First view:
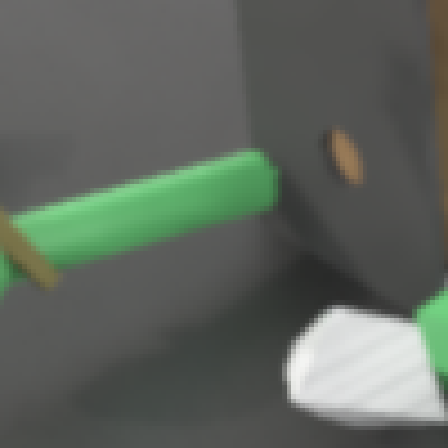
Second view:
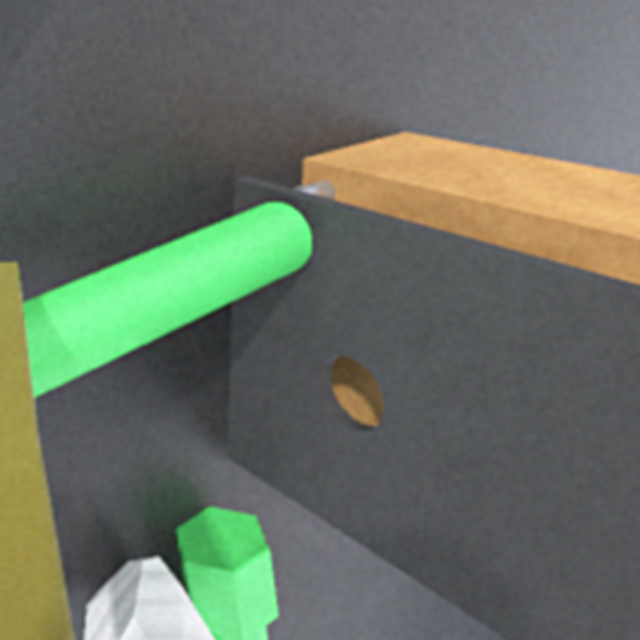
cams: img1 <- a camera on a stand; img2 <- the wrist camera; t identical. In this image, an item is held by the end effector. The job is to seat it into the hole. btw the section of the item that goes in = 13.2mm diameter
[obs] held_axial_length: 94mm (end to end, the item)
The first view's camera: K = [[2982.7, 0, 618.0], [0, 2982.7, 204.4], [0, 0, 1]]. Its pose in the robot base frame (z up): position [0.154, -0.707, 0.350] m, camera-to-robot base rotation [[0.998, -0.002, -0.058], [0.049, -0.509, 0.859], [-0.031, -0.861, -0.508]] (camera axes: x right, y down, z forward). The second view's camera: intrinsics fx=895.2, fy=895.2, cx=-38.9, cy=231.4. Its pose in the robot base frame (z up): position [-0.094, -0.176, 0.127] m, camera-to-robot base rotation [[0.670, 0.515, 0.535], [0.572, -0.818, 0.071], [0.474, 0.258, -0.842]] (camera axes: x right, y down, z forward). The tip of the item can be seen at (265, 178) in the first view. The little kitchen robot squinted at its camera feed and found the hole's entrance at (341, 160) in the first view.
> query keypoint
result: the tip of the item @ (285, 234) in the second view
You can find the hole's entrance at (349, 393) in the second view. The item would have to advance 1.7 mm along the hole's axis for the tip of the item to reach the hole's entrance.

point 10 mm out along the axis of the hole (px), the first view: (304, 176)
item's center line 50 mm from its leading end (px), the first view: (79, 231)
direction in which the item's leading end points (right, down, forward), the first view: [0.73, -0.23, 0.65]
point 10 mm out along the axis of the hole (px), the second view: (311, 410)
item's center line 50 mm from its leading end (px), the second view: (94, 319)
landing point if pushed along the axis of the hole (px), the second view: (292, 232)
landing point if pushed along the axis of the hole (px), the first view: (271, 175)

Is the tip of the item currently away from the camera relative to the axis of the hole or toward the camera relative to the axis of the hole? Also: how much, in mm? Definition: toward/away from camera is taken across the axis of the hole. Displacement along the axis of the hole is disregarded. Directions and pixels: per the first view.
away, 31.0 mm

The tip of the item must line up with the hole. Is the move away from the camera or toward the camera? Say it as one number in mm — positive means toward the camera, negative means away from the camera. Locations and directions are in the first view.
31.0

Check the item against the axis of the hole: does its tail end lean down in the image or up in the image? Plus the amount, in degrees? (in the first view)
up, 7 degrees

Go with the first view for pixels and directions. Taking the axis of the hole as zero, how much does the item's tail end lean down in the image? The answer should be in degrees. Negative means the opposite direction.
-7

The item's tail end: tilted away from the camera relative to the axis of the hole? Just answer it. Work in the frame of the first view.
no
